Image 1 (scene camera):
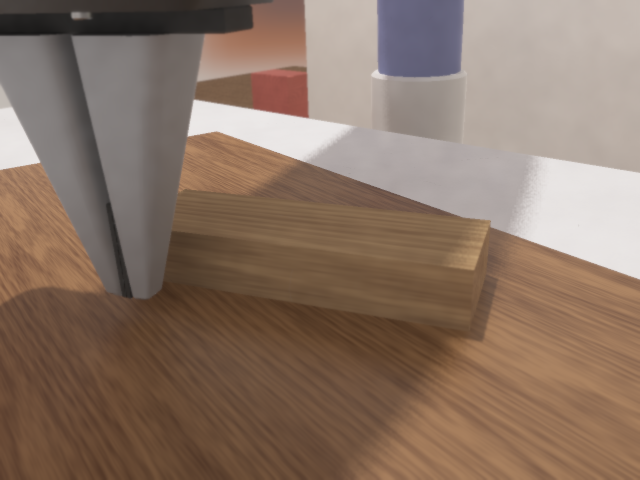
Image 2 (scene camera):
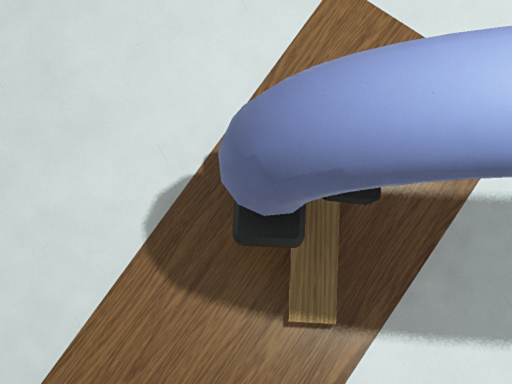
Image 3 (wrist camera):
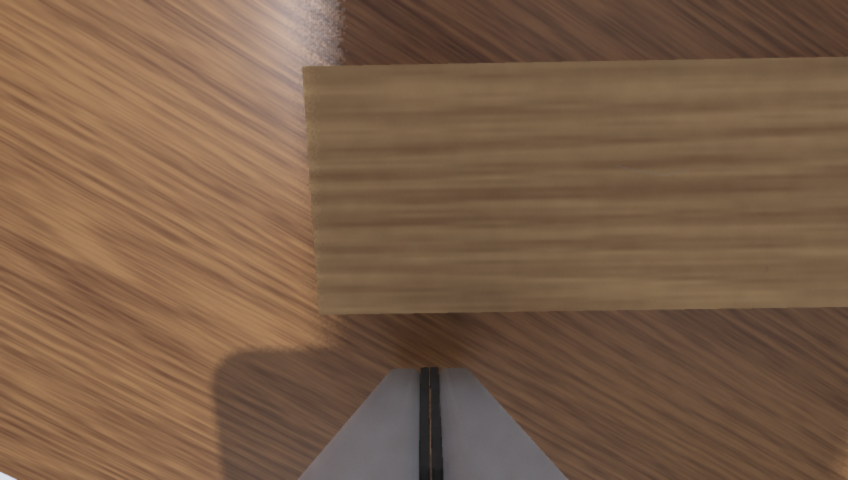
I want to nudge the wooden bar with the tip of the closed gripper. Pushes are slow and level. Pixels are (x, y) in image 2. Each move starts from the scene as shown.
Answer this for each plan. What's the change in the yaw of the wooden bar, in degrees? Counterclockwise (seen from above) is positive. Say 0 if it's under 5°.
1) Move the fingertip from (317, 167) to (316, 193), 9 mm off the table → 0
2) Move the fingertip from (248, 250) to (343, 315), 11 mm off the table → 35
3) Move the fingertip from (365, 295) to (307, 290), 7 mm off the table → -22
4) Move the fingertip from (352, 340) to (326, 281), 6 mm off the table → -11
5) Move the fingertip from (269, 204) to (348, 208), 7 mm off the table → -40
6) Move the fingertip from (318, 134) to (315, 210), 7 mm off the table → 0
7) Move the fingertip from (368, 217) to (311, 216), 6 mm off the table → 22
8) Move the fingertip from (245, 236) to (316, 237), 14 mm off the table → -16
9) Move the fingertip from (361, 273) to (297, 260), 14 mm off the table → -16
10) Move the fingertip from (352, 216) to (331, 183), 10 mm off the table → 8
